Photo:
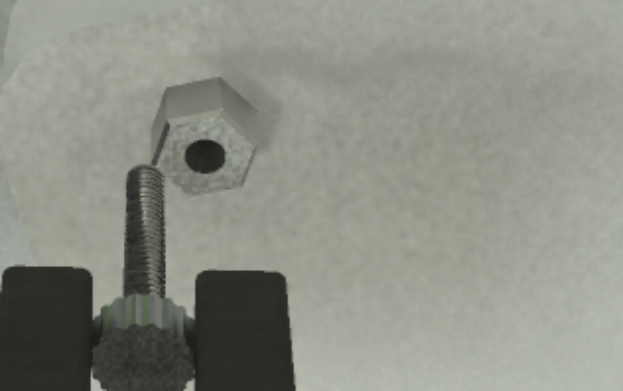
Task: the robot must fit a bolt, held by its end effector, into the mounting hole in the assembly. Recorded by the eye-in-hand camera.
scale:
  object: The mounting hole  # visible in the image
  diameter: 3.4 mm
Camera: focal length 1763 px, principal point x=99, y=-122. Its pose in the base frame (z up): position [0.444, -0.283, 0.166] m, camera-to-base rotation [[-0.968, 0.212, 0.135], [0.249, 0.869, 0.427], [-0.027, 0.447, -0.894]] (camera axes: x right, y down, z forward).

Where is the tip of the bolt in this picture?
x=145, y=178

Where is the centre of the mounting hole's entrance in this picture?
x=205, y=156

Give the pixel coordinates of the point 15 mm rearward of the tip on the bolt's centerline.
x=143, y=318

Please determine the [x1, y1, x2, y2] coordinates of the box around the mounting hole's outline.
[184, 139, 226, 173]

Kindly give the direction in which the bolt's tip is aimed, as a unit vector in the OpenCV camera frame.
[0.03, -0.49, 0.87]

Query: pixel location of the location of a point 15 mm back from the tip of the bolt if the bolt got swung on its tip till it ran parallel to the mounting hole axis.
x=145, y=309

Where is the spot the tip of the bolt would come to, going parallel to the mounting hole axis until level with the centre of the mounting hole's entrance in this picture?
x=146, y=108

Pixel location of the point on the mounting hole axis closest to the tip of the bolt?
x=208, y=228

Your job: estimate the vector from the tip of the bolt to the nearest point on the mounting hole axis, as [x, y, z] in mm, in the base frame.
[-3.6, 5.7, 0.0]

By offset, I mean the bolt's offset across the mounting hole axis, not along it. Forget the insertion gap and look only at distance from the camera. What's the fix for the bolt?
Move it away from the camera.

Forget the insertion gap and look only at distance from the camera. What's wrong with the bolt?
Too close to the camera.

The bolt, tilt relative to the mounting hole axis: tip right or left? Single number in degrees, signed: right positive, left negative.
0.4

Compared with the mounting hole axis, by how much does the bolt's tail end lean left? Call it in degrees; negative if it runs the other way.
0.4

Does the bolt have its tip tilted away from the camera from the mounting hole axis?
No

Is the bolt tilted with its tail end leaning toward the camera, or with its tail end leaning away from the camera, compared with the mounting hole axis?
Away

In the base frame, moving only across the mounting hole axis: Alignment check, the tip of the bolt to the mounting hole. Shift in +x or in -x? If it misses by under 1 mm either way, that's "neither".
-x

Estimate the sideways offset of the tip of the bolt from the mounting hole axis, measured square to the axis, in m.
0.007 m
